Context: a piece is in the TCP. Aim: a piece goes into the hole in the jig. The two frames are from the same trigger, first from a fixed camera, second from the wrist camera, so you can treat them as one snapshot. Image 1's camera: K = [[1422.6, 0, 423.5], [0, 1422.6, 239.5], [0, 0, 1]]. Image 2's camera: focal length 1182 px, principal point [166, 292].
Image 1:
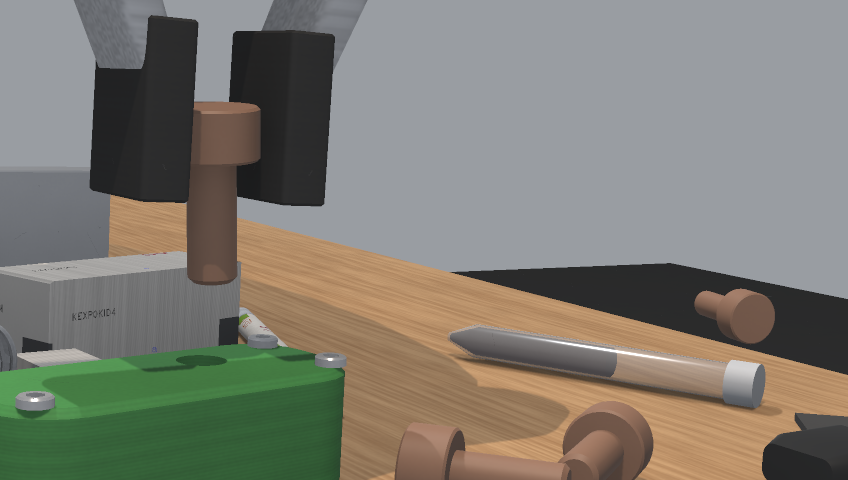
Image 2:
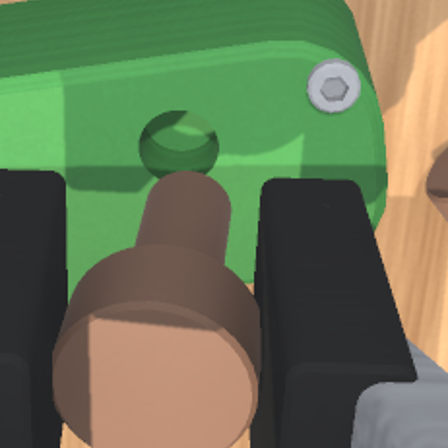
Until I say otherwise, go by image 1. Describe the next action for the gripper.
Tilt the piece's rear end 2.7° to the right and 4.0° away from the viewer, pivoting on its leading end. Move the piece 1.4 mm to the left and 0.8 mm toward the viewer. Then slide it straight in.

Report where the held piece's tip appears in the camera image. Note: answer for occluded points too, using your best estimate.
[212, 281]

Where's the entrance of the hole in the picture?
[201, 360]

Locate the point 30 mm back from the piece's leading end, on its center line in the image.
[210, 119]

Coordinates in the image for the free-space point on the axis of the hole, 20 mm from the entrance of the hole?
[205, 253]

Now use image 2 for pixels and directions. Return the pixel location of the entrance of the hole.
[178, 147]

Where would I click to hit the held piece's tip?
[189, 204]

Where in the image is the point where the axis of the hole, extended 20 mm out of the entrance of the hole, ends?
[172, 227]

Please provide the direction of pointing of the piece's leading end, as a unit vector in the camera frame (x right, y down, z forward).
[0.11, -0.55, 0.83]

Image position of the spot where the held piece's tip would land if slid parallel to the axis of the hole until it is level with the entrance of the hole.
[192, 147]

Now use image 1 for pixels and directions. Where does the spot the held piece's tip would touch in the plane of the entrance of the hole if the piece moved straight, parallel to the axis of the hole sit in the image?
[209, 359]
